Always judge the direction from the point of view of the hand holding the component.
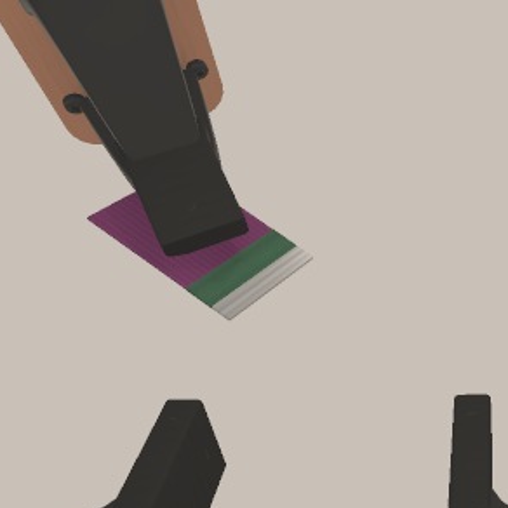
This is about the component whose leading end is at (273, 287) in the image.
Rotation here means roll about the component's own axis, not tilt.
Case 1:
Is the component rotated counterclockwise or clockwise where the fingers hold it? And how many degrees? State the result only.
Counterclockwise, 18°
